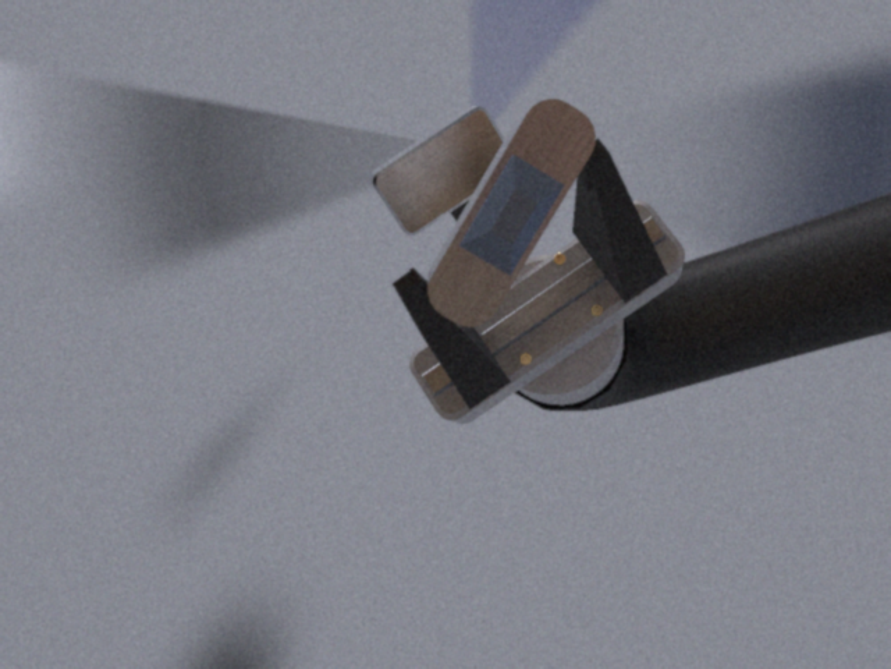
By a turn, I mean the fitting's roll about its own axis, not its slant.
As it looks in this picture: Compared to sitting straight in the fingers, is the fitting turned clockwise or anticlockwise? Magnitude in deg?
24.6° anticlockwise
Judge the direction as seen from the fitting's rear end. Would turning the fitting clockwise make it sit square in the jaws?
No
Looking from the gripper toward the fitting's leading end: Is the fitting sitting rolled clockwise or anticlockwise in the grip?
Clockwise
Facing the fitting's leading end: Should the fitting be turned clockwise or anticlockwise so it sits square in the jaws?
Clockwise
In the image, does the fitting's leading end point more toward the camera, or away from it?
Toward
